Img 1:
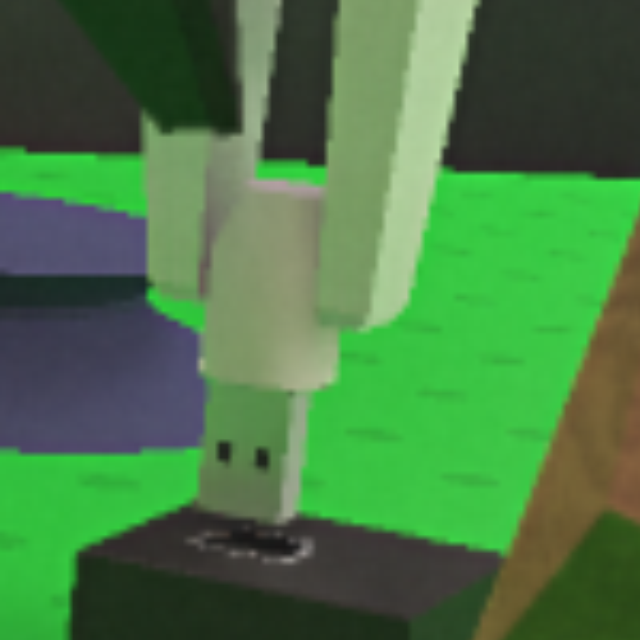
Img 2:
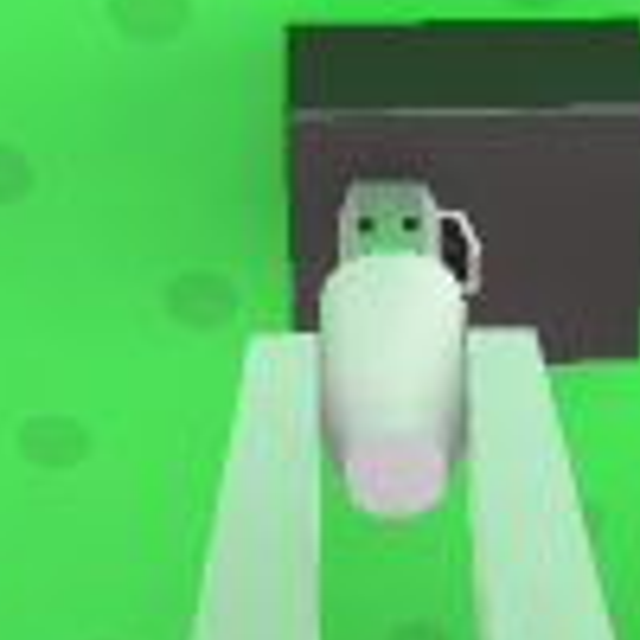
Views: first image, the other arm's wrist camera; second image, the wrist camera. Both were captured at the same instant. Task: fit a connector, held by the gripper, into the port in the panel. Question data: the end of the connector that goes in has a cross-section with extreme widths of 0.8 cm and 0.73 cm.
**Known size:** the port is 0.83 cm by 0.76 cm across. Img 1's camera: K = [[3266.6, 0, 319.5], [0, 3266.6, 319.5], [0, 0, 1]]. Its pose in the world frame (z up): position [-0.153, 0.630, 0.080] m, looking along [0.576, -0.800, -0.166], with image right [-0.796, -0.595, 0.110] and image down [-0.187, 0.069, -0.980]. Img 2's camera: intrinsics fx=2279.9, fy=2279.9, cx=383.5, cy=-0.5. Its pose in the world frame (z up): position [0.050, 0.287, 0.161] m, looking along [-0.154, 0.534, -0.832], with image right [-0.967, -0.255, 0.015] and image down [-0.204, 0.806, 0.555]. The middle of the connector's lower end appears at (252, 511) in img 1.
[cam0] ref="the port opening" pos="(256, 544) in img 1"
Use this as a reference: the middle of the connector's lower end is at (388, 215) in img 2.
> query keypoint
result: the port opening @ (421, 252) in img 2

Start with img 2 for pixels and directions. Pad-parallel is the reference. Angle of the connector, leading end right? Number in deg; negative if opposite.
0

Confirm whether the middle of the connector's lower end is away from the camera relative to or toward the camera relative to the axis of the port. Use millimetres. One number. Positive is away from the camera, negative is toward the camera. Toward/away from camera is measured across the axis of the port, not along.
-5.4

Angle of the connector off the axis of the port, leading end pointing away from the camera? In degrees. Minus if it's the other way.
0

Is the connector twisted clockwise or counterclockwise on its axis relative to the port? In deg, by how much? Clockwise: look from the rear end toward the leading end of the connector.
0°
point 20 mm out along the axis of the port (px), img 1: (280, 320)
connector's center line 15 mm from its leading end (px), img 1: (270, 346)
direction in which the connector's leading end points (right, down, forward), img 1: [-0.11, 0.98, 0.17]
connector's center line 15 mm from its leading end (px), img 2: (391, 338)
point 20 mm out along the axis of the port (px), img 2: (429, 420)
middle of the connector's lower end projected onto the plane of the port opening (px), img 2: (388, 203)
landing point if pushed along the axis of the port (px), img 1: (250, 528)

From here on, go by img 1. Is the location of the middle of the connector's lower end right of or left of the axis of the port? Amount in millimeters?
left, 0.6 mm

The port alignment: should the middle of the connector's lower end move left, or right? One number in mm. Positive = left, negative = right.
-0.6
